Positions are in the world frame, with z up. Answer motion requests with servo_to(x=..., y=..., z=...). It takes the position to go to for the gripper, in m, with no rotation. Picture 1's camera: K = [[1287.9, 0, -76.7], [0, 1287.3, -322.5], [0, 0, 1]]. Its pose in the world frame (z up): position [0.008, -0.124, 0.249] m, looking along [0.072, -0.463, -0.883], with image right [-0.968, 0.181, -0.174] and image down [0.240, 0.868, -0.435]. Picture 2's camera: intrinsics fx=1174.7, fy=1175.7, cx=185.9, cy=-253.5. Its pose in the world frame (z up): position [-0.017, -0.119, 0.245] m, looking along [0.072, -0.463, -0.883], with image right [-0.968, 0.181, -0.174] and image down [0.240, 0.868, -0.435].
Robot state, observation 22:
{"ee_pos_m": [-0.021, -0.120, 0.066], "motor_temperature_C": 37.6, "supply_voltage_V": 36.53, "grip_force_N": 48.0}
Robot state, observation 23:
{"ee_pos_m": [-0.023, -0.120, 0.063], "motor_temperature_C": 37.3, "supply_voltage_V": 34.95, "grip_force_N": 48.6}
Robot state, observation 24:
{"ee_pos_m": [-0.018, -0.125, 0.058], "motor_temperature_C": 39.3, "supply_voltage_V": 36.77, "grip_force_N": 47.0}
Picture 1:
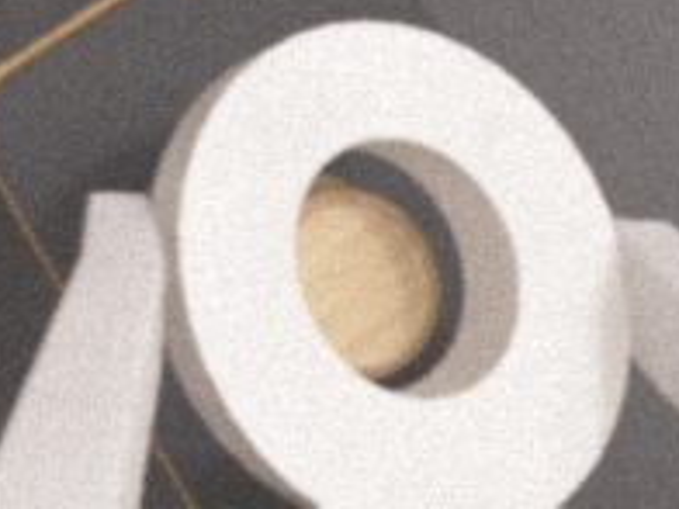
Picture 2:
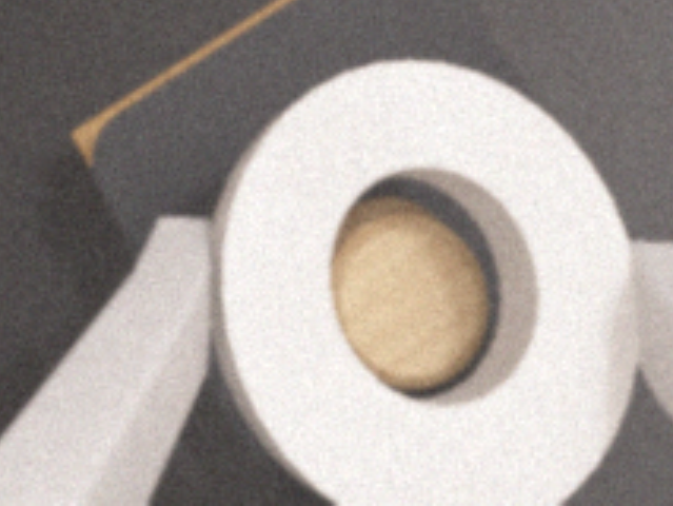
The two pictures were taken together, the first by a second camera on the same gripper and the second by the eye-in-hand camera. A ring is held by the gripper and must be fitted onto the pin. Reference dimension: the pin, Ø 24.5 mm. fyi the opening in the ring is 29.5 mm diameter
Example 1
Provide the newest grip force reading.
47.0 N

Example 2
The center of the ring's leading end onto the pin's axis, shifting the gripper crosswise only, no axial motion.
servo_to(x=-0.019, y=-0.120, z=0.057)
